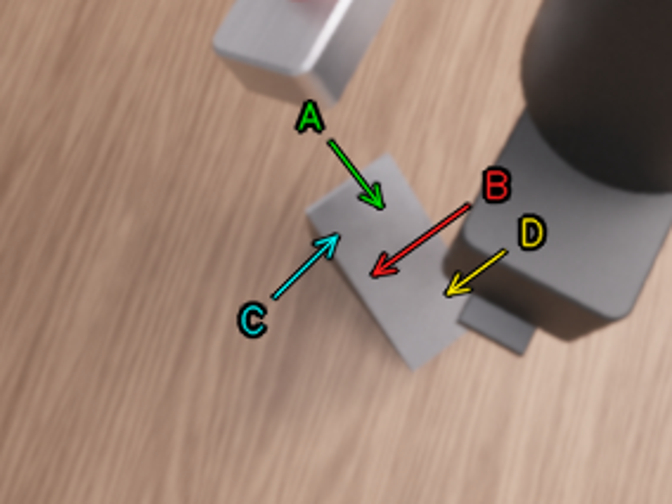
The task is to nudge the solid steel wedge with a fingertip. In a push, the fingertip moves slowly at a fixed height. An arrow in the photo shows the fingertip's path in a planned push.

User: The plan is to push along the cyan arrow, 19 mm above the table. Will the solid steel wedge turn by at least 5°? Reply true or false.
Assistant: true
